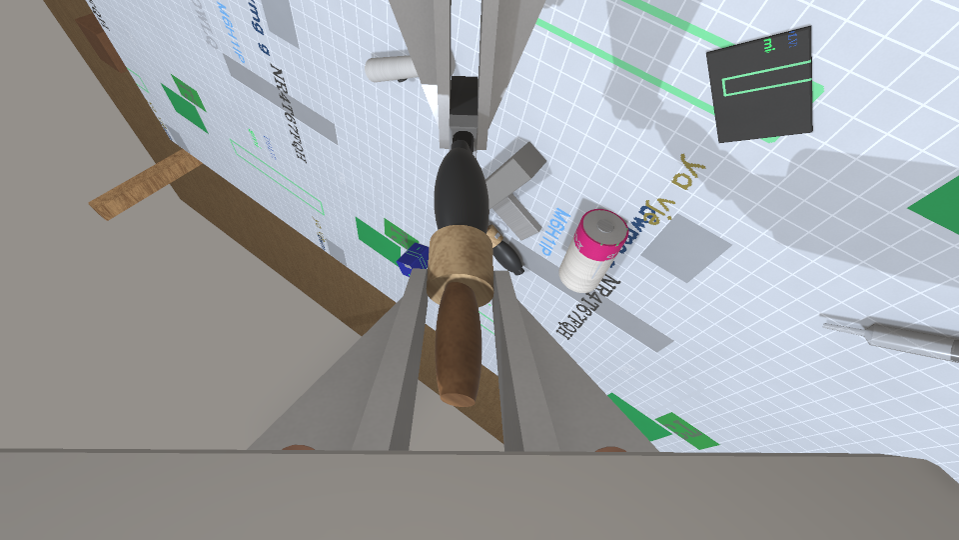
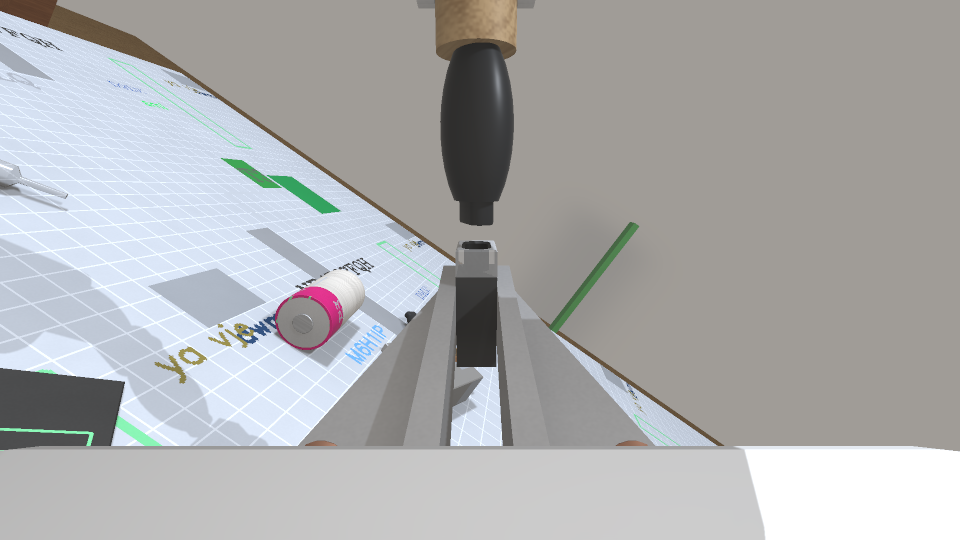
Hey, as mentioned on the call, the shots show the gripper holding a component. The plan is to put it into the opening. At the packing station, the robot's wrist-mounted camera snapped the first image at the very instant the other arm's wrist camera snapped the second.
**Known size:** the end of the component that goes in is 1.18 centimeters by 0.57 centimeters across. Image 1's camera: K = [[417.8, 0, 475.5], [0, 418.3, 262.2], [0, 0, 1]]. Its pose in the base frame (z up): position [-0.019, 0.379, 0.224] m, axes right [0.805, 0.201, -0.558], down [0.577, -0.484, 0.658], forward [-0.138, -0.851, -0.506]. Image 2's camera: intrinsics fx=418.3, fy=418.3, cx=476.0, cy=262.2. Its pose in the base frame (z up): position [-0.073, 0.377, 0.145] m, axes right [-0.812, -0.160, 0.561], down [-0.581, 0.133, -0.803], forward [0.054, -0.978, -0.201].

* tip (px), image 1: (463, 153)
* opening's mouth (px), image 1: (463, 146)
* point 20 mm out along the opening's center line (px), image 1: (462, 189)
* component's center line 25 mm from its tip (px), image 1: (462, 210)
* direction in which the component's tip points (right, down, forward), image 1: [0.00, -0.83, 0.55]
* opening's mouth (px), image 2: (476, 244)
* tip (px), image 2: (475, 223)
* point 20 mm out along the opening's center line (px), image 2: (476, 161)
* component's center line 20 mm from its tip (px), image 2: (475, 136)
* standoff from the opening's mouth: 5.6 mm
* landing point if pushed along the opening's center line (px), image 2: (475, 246)
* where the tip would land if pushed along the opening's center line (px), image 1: (463, 141)

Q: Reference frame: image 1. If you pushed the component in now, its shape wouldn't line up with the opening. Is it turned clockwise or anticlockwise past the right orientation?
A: It's turned anticlockwise past it.

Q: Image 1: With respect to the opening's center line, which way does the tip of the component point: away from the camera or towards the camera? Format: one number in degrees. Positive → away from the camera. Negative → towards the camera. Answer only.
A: 0

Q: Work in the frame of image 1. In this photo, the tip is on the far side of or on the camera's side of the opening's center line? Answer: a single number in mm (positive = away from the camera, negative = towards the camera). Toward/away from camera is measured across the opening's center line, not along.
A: -2.1

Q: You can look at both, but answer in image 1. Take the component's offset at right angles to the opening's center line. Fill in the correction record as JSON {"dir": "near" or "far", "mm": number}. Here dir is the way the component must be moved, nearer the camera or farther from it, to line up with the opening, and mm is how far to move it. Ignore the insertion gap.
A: {"dir": "far", "mm": 2.1}

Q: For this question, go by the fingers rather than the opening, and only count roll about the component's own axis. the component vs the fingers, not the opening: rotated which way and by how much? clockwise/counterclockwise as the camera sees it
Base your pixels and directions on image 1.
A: counterclockwise, 22°

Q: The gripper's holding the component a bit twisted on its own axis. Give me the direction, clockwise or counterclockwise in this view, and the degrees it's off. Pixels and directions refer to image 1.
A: Counterclockwise, 22°
